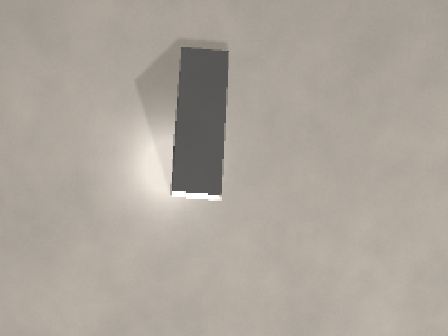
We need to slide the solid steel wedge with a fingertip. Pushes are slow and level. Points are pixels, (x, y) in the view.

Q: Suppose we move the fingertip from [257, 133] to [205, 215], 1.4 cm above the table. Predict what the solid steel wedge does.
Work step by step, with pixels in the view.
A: In the view, it goes mostly down.
The center of mass is at [198, 145].
The push's line passes right of the center of mass.
Pushing down, right of the center of mass, turns it clockwise.
Answer: It slides, and turns clockwise by about 25° (seen from above).
